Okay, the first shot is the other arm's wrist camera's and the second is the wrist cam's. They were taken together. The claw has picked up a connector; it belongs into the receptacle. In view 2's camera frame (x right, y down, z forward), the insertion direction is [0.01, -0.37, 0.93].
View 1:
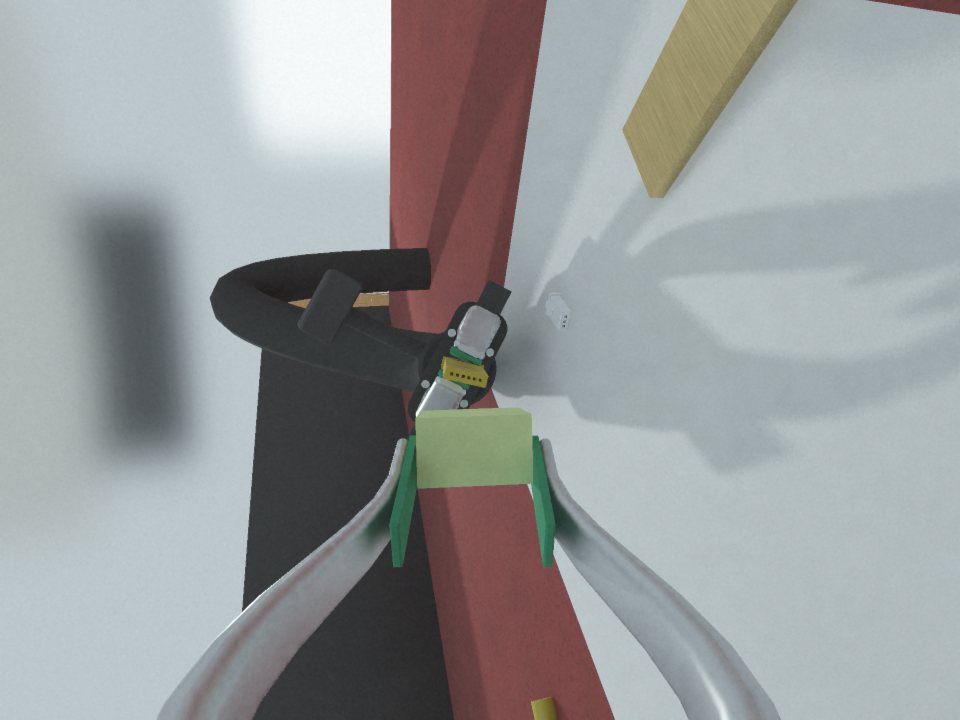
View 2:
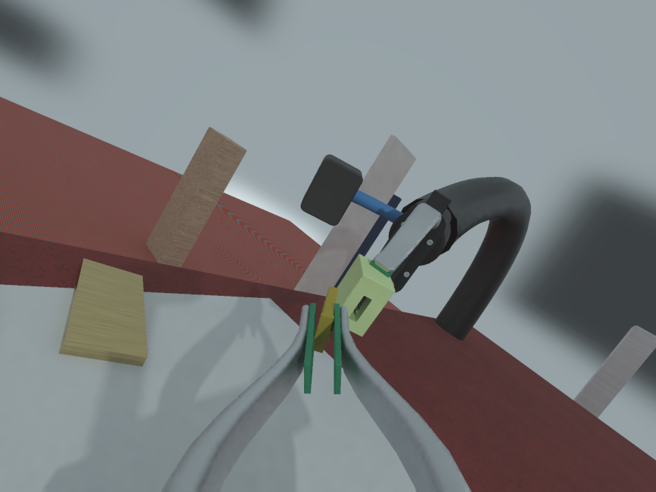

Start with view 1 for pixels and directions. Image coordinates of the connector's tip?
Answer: (466, 377)

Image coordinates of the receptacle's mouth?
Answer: (475, 436)

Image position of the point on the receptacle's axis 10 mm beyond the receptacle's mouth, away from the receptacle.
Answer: (473, 432)

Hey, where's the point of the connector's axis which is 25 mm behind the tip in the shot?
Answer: (462, 368)

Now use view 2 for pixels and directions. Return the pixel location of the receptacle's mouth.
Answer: (360, 309)

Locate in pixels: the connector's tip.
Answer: (329, 300)

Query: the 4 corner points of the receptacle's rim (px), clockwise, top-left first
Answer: (364, 295), (372, 299), (356, 322), (348, 318)

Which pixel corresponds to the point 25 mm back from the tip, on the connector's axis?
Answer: (323, 328)

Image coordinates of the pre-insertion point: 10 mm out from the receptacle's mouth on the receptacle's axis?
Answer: (361, 320)

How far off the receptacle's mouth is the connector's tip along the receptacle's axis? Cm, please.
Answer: 1.09 cm

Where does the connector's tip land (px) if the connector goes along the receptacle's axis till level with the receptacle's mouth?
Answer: (329, 289)

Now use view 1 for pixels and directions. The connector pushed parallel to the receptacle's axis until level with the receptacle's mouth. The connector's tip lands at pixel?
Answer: (467, 377)

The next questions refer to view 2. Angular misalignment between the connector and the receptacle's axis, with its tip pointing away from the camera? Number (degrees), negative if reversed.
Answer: +4

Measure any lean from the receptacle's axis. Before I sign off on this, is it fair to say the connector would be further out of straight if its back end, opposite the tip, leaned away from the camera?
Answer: No

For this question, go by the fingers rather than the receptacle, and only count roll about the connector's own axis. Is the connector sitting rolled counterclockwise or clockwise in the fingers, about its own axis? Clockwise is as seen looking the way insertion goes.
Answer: Clockwise

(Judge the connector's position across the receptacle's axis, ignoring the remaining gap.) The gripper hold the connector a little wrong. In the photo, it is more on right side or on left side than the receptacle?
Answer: Left side

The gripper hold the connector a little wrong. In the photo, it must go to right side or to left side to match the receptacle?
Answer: Right side

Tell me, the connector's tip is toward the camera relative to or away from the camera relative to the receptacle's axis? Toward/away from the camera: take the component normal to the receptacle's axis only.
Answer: Toward

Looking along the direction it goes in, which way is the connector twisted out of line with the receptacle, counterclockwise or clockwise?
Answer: It's twisted 14° counterclockwise out of line.

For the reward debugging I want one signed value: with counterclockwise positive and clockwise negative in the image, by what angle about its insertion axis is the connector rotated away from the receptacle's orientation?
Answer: 14°

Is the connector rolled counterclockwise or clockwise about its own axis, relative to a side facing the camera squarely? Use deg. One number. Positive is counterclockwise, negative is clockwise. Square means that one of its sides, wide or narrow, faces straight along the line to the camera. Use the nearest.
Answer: -4

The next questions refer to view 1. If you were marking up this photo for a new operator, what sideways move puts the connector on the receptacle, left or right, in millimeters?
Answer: Right, 2.7 mm

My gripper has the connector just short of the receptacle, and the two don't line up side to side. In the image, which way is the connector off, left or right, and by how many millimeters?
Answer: Left, 2.7 mm

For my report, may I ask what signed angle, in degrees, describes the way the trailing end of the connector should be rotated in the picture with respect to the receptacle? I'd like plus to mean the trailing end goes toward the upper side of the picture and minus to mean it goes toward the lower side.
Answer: -7°

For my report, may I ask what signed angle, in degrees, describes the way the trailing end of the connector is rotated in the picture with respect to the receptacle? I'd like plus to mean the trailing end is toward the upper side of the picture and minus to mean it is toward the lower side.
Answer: +7°
